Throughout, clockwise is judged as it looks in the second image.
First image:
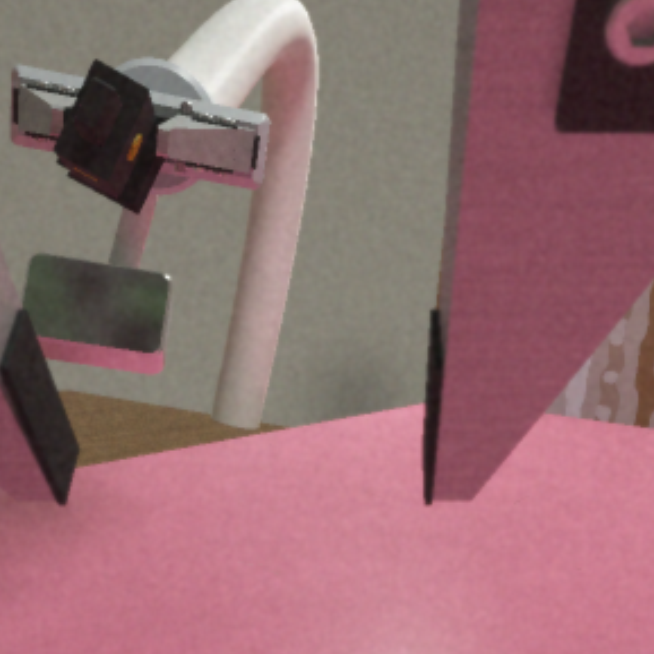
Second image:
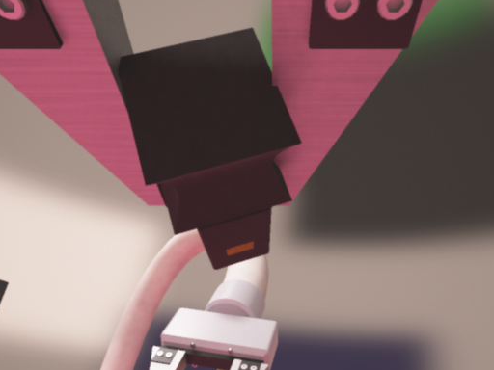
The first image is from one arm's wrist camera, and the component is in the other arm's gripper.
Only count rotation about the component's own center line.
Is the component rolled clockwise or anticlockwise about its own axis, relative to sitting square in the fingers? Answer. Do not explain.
anticlockwise
